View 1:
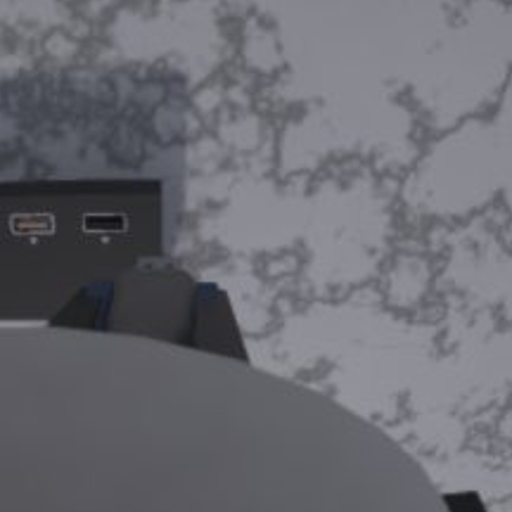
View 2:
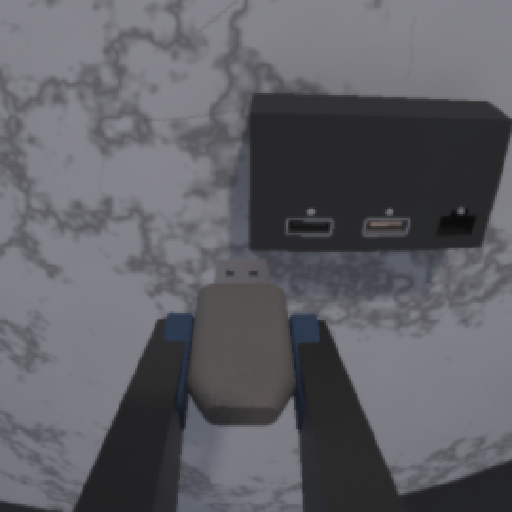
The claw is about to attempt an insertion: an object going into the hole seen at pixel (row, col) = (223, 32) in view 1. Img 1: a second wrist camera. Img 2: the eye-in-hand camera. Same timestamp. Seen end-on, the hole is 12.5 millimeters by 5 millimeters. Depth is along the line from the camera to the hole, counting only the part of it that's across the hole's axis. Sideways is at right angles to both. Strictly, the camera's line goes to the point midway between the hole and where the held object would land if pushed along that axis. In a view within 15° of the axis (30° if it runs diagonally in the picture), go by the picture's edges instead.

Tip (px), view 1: [161, 264]
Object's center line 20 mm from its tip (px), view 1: [154, 301]
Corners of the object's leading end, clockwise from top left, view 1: [138, 256], [183, 257], [183, 272], [139, 271]
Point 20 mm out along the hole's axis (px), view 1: [14, 249]
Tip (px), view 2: [242, 265]
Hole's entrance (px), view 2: [386, 227]
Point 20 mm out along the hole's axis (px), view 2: [403, 270]
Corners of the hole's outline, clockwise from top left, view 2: [366, 220], [408, 219], [405, 234], [364, 234]
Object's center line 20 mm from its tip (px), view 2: [241, 325]
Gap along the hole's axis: 22.7 mm
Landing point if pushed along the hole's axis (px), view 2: [247, 214]
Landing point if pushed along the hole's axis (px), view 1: [163, 233]
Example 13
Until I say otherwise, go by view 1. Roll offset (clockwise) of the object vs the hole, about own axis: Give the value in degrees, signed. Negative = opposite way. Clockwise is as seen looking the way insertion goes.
0
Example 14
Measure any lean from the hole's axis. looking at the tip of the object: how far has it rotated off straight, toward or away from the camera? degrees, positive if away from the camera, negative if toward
-3°
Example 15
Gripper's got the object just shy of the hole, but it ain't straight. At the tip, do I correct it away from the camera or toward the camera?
Away
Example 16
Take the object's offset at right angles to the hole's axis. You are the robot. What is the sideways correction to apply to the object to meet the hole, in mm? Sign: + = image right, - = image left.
-38.6 mm
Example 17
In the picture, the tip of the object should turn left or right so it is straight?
left
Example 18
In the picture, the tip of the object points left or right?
right
